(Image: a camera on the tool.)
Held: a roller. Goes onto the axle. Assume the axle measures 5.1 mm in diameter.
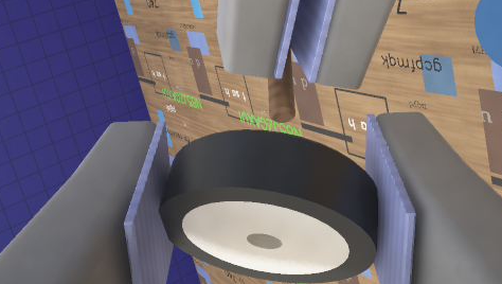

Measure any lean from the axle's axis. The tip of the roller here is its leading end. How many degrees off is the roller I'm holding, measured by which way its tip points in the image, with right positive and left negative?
11°
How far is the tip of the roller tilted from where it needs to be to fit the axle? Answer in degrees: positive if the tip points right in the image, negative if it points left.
+11°
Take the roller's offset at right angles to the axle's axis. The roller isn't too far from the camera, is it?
No, it isn't.
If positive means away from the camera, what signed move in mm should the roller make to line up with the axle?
+1.8 mm
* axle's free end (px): (282, 117)
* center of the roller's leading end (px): (273, 184)
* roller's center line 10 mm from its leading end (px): (264, 239)
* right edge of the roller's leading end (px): (378, 198)
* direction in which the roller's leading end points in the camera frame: [0.17, -0.77, 0.62]
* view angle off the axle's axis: 56 degrees
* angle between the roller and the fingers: 31 degrees
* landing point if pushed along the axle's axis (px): (270, 112)
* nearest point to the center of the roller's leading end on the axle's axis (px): (286, 189)
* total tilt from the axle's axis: 11 degrees
